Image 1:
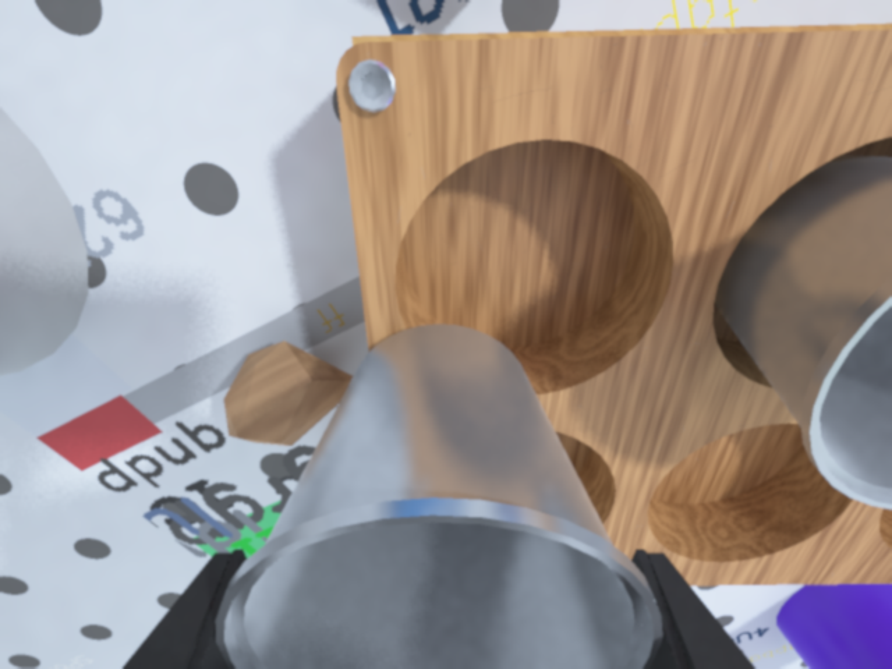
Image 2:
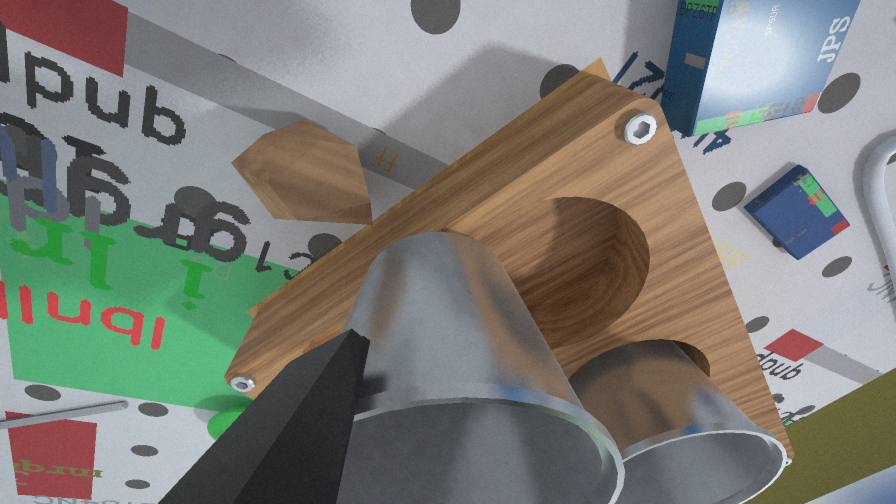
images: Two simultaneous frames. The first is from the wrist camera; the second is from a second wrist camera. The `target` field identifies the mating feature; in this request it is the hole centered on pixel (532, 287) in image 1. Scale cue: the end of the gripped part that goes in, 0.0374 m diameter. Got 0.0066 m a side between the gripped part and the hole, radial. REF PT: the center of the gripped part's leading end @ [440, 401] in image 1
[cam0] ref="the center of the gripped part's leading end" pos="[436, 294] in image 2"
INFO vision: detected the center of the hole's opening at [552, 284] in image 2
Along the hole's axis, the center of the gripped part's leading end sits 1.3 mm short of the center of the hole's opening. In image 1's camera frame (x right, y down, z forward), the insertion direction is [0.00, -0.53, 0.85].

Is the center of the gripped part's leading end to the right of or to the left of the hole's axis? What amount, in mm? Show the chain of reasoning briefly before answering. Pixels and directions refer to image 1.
Leading end at [440, 401], hole at [532, 287]
Gap along the axis ≈ 1.3 mm
Pushed straight in, it lands at [440, 397]
Its miss has a component of 105.5 px to the left
Scale that way ≈ 5.03 px/mm
Offset = 105.5 / 5.03 = 21.0 mm
Answer: left, 21.0 mm
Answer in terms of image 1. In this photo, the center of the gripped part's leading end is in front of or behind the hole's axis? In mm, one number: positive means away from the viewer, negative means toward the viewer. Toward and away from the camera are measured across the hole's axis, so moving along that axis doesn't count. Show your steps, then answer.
Image 1: leading end at [440, 401], hole at [532, 287]
Image 2: leading end at [436, 294], hole at [552, 284]
Let g be the gap along the axis, d the offset away from image 1's camera, and s the offset to the right in image 1
s ≈ -21.0 mm
In image 1 it looks 15.2 mm out along the axis: 0.45 g + 0.86 d + 0.23 s = 15.2
In image 2 it looks -9.1 mm out along the axis: 0.67 g + 0.21 d + 0.71 s = -9.1
Solving: g = 1.6 mm, d = 22.4 mm
Answer: +22.4
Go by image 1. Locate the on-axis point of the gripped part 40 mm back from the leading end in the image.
[439, 581]
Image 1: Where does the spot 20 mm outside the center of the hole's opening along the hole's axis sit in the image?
[554, 344]
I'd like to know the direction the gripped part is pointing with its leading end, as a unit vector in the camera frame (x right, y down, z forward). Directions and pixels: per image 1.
[0.00, -0.53, 0.85]
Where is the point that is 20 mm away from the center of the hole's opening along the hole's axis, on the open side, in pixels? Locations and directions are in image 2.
[578, 340]
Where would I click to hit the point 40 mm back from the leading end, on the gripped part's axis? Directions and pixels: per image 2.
[444, 443]
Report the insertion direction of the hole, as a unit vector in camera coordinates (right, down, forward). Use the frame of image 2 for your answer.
[-0.06, -0.55, 0.83]
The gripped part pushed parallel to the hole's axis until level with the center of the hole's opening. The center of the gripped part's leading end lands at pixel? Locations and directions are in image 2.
[436, 290]
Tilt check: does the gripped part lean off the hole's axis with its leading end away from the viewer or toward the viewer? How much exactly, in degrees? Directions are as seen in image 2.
0°
